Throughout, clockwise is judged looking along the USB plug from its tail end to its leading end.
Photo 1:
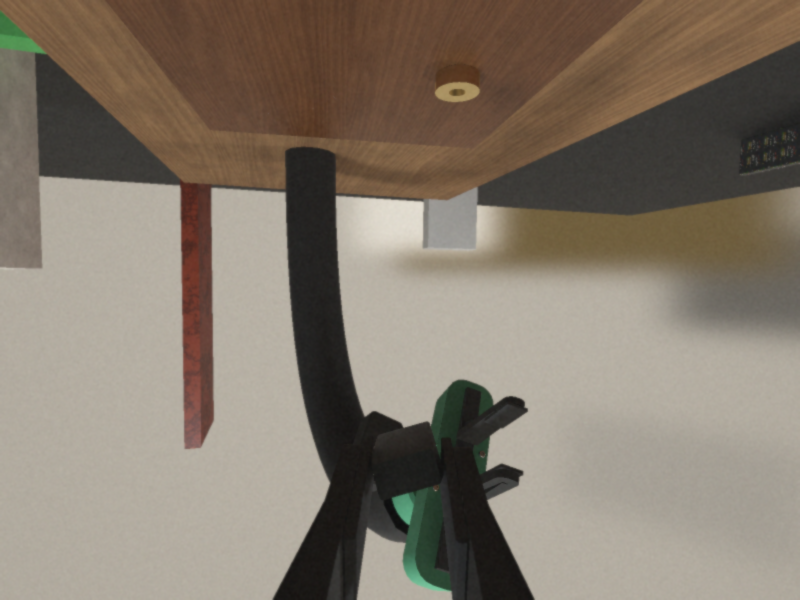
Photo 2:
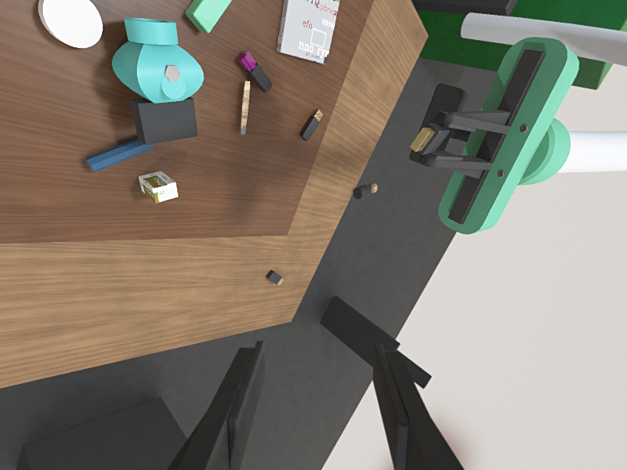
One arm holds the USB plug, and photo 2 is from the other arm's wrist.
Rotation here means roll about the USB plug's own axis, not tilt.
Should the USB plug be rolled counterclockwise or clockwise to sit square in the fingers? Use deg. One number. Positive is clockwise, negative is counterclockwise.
+17

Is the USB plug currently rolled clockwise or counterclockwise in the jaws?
Counterclockwise
